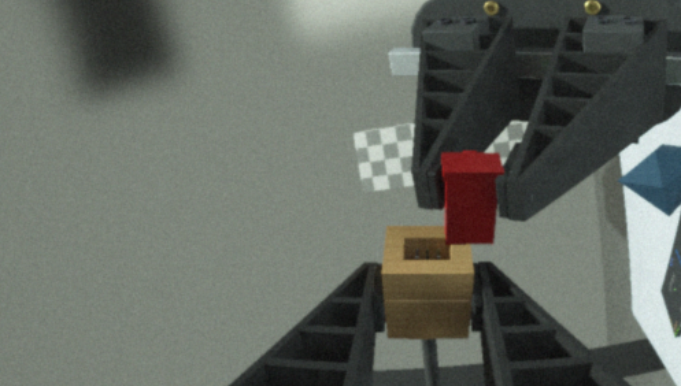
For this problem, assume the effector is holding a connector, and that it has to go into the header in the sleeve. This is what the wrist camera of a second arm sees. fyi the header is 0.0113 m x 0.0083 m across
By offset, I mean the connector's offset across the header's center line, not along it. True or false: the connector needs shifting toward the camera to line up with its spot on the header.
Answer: False

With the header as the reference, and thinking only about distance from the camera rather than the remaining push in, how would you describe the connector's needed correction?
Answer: Further from the camera

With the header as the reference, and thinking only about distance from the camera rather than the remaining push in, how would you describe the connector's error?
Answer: Closer to the camera than the target

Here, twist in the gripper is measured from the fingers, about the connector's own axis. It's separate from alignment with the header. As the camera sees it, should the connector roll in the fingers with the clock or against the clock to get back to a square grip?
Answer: with the clock

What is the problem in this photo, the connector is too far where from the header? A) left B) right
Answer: B

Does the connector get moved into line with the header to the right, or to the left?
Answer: left
